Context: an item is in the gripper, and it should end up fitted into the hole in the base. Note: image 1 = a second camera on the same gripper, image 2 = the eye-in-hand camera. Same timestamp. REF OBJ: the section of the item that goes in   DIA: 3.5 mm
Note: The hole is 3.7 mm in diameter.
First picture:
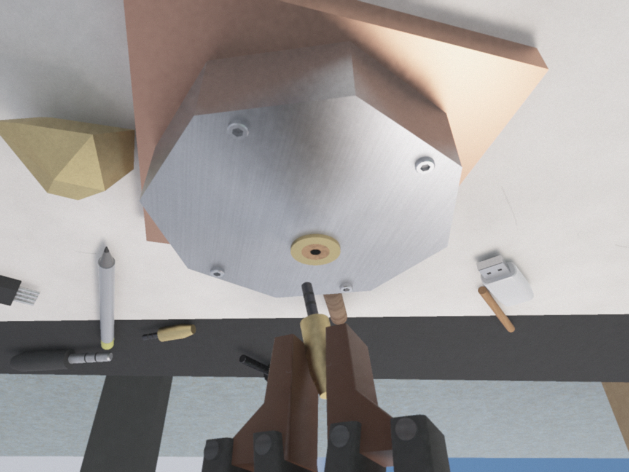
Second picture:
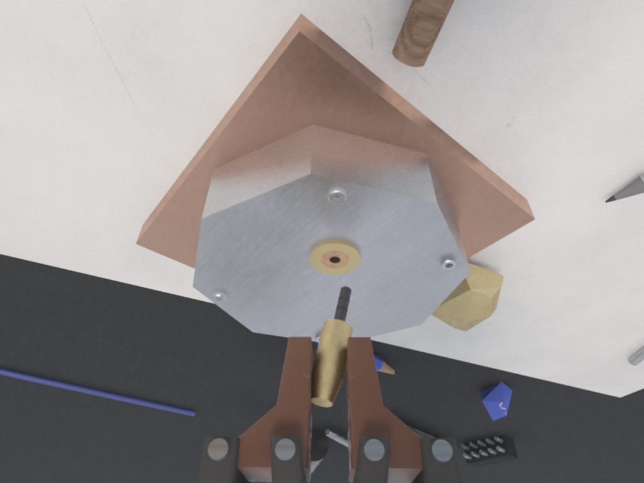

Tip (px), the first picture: x=306, y=283
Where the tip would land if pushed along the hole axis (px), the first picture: x=306, y=254

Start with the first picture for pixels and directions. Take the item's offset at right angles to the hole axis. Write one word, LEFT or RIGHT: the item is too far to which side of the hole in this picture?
LEFT

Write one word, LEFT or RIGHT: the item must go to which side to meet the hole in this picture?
RIGHT
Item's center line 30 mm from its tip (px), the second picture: x=326, y=378
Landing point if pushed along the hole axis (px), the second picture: x=345, y=259
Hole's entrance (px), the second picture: x=335, y=259
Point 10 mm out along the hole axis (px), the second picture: x=335, y=284

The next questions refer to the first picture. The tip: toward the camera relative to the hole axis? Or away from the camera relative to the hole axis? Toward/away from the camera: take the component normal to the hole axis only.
Away

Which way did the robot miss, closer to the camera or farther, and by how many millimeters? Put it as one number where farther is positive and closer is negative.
+2 mm
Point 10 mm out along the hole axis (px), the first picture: x=315, y=277
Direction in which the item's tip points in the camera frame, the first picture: [-0.19, -0.74, 0.64]
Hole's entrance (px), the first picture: x=315, y=252

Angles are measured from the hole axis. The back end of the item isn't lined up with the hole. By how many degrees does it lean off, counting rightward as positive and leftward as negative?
+10°

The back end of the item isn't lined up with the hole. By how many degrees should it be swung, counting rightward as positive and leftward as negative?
-10°
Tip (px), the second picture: x=346, y=288

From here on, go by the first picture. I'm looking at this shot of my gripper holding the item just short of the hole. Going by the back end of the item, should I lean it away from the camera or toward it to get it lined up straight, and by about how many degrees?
Away from the camera, 5°

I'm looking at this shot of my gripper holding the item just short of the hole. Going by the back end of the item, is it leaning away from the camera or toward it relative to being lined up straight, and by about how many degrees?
Toward the camera, 5°
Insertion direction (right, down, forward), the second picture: [0.01, -0.76, 0.65]
